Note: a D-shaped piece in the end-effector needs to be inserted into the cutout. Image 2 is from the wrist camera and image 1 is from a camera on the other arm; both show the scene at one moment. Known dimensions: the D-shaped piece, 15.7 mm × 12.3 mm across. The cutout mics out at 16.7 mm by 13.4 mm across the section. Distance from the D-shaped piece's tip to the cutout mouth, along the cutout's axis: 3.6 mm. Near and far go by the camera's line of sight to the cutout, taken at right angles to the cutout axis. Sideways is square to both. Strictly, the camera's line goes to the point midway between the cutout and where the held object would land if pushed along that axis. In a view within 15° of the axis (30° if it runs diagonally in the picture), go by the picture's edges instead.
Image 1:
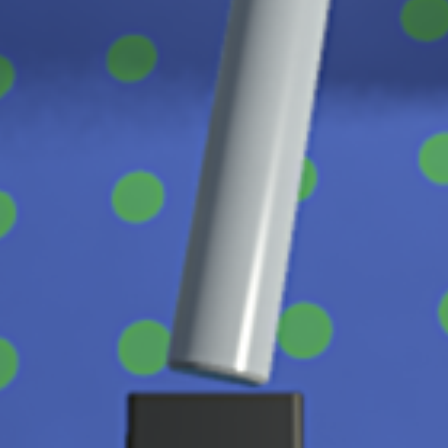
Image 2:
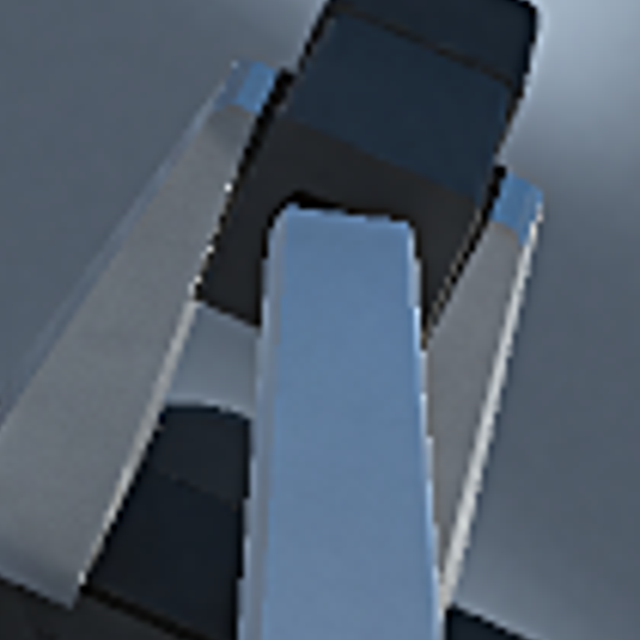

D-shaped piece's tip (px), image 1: (215, 377)
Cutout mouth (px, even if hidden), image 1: (215, 399)
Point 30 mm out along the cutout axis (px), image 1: (216, 203)
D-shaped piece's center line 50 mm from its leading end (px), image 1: (268, 69)
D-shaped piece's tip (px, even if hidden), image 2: (341, 249)
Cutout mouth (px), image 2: (338, 253)
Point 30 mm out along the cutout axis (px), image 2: (290, 374)
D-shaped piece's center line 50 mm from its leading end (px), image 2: (340, 510)
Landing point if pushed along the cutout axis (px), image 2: (346, 236)
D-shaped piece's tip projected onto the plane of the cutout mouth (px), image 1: (215, 401)
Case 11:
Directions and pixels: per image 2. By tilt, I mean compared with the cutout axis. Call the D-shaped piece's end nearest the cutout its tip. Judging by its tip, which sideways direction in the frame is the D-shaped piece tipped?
Left
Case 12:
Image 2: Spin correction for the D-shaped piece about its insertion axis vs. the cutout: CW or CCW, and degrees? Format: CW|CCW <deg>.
CW 14
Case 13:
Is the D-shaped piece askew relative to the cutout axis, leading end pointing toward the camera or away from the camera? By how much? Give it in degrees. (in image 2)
0 degrees
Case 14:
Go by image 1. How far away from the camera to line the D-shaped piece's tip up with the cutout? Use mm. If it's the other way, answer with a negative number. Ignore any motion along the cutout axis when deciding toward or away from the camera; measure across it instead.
-2.1
